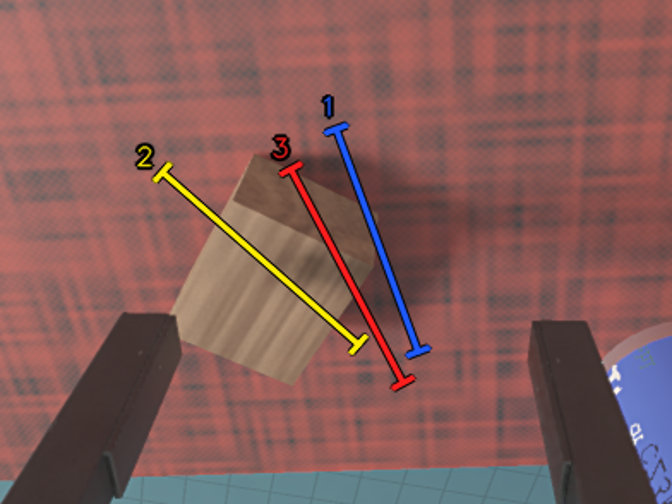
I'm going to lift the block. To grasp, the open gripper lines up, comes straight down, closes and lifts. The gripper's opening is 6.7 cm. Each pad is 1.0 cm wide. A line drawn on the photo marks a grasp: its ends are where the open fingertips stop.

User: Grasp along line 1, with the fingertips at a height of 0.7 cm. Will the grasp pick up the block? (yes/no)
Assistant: no
